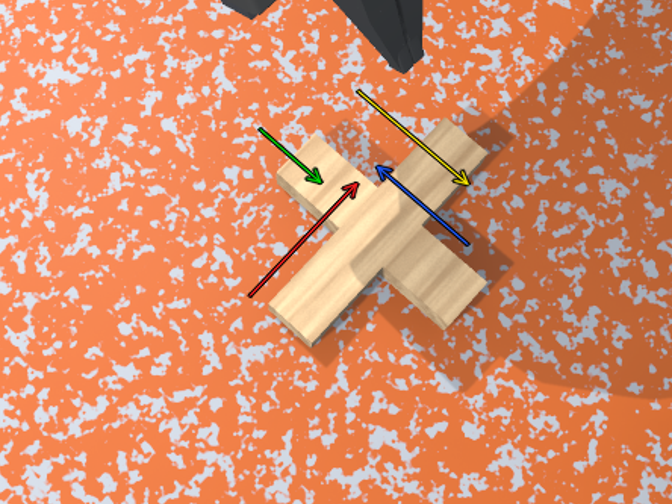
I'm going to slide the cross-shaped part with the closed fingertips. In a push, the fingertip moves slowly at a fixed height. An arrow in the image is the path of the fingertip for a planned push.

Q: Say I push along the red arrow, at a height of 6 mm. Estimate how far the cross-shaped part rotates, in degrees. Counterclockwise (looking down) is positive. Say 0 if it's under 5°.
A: -29
